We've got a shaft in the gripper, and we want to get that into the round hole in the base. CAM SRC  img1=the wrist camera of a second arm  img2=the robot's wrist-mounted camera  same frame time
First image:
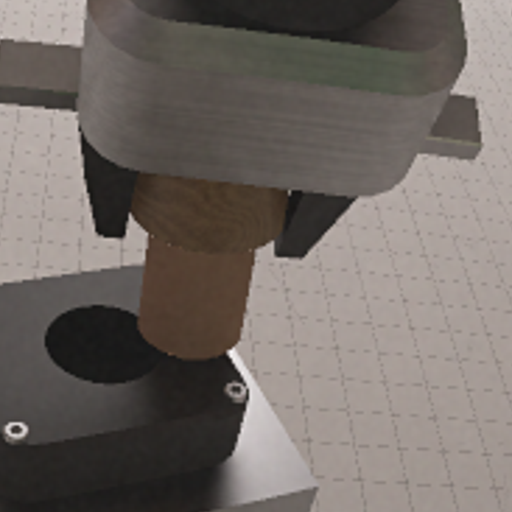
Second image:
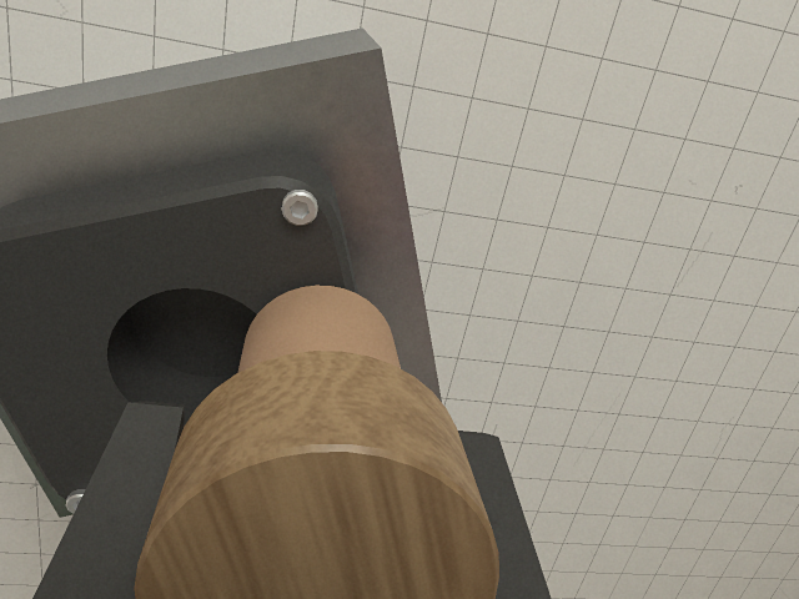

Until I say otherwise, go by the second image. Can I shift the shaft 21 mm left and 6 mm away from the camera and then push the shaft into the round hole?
No. Swing the shaft's rear end 4 degrees away from the camera, pivoting on its leading end. Then make that move, and guide it straight in.
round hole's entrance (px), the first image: (103, 343)
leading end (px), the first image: (188, 332)
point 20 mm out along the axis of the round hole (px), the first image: (112, 279)
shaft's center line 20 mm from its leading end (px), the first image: (198, 265)
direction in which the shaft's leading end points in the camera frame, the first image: [-0.01, 0.83, 0.56]
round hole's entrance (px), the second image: (195, 362)
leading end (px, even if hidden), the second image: (320, 349)
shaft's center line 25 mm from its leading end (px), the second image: (321, 431)
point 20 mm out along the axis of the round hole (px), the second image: (174, 436)
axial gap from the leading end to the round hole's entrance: 1 mm
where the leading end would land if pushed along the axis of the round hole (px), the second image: (320, 346)
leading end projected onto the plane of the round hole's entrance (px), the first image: (188, 335)
